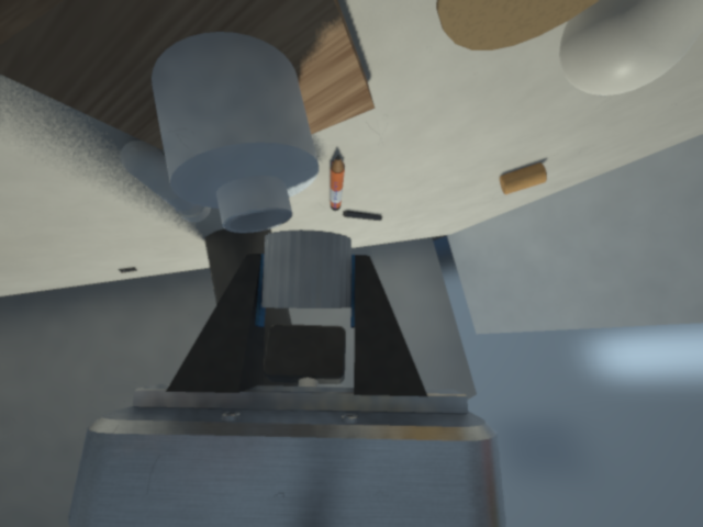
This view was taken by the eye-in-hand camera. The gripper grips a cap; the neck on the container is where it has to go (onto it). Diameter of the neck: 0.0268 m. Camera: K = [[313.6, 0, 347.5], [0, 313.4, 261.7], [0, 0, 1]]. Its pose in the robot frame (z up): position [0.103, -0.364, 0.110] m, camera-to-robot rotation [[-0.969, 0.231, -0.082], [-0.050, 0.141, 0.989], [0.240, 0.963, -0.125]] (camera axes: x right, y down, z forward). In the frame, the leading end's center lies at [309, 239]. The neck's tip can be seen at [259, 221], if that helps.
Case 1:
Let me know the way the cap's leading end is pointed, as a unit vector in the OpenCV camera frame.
[0.01, -0.99, 0.12]
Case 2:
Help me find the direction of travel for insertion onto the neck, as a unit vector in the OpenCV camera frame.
[-0.24, -0.96, 0.13]
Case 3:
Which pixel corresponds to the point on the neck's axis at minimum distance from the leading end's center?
[265, 249]
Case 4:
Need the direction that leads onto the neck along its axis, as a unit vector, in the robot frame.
[0.00, 0.00, -1.00]
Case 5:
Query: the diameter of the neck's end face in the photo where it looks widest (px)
68
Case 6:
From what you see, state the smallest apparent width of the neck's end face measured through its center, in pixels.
20
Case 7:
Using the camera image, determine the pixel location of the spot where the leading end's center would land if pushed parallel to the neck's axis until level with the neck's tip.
[302, 212]
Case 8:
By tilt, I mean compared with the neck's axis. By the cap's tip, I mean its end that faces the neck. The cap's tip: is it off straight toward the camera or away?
Toward, by 3°.
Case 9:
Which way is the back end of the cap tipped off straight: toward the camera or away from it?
The back end is tipped away from the camera.
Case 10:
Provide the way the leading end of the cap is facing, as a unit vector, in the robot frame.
[-0.25, -0.02, -0.97]
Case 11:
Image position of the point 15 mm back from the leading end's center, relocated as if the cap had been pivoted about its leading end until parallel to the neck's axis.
[317, 276]
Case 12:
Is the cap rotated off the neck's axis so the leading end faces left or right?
right
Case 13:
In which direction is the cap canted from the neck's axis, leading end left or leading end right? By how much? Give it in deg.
14° right
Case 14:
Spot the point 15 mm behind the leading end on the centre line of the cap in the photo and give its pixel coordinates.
[308, 277]
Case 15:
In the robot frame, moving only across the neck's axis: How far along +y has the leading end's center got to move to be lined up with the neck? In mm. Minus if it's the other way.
-0.1
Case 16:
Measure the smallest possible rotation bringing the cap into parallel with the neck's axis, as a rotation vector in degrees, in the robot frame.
[1, -15, 0]
